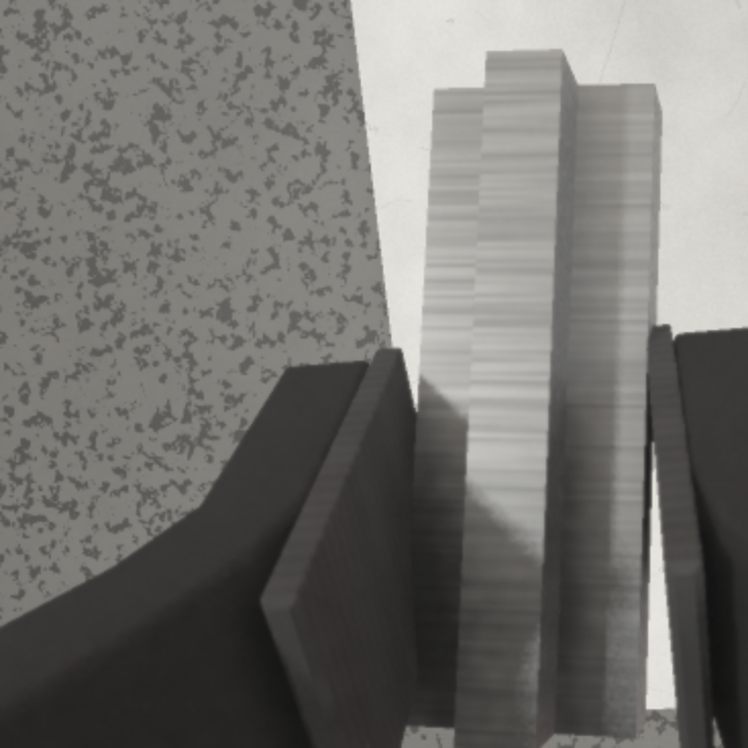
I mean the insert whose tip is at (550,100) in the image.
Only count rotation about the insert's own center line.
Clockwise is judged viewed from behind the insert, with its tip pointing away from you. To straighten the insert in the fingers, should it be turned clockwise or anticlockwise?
Clockwise
